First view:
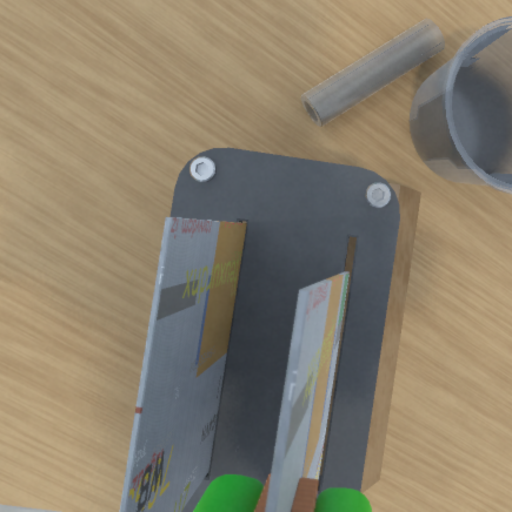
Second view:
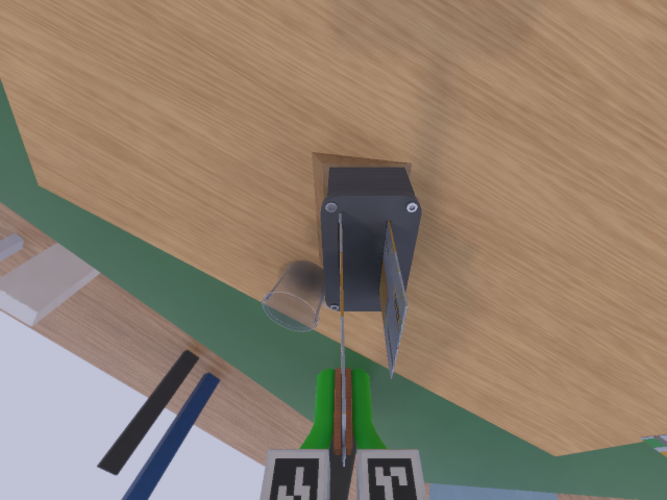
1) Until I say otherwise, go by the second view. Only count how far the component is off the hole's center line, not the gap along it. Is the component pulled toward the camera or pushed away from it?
pulled
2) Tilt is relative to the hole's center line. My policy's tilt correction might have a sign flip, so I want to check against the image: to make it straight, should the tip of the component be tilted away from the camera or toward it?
The tip should be tilted away from the camera.
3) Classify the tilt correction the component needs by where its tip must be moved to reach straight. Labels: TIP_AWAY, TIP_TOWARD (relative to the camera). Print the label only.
TIP_AWAY
